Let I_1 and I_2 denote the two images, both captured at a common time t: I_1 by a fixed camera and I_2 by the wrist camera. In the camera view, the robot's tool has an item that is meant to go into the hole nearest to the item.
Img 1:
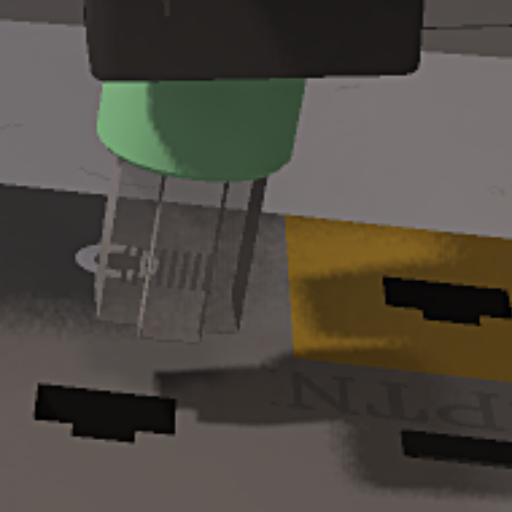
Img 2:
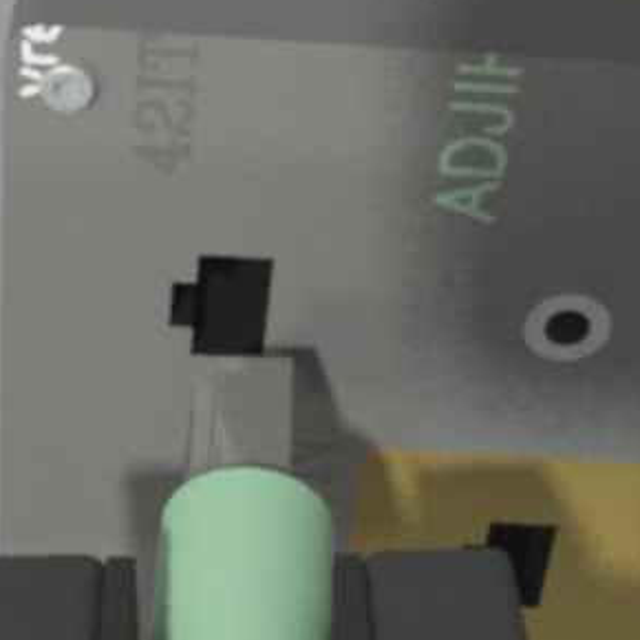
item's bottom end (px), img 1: [165, 311]
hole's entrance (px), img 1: [105, 409]
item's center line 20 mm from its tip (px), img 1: [203, 87]
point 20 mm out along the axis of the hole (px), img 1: [134, 187]
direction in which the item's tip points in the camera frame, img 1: [-0.08, 0.82, 0.56]
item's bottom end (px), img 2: [255, 404]
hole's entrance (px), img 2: [231, 307]
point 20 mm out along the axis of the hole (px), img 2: [231, 462]
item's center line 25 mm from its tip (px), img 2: [242, 629]
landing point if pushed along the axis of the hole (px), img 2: [253, 341]
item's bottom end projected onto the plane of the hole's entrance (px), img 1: [152, 401]
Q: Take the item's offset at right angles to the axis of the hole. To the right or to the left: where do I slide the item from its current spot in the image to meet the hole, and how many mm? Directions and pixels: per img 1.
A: To the left, 3.8 mm
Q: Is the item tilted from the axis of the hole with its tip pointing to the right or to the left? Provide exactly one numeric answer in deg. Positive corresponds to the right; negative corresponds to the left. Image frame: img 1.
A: -1
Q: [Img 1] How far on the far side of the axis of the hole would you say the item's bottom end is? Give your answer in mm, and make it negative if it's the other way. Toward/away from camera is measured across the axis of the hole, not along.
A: 2.5
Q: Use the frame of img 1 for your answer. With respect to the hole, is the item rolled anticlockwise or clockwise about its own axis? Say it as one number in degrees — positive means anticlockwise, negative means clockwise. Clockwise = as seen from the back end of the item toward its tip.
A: 5
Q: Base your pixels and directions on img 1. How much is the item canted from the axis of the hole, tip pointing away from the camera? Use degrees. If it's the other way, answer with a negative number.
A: 3
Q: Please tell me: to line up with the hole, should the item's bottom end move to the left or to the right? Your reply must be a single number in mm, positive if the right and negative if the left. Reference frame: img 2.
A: -2.0
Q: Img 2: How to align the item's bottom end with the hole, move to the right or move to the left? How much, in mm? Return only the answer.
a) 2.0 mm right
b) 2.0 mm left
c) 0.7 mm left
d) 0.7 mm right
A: b
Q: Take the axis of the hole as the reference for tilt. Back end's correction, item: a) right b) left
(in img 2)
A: a
